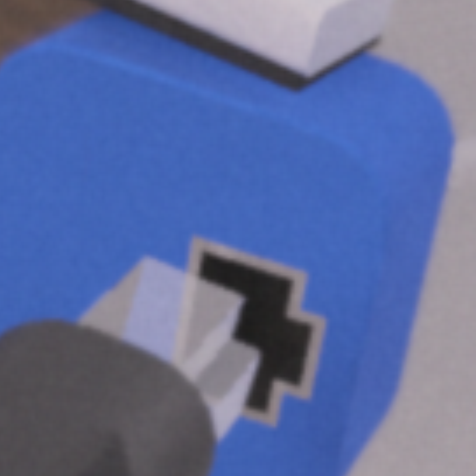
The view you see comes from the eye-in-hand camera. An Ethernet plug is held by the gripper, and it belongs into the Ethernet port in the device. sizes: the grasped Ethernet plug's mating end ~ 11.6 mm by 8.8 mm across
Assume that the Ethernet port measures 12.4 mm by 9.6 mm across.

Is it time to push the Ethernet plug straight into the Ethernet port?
Not yet. Turn the Ethernet plug 6.4° counterclockwise, as seen from its rear end. Shift the Ethernet plug 4.7 mm left and 7.5 mm down in the image. Then push it straight in.
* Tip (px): (173, 348)
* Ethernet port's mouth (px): (235, 333)
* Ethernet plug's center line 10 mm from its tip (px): (121, 405)
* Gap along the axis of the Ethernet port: 23.5 mm
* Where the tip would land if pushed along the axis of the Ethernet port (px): (277, 244)
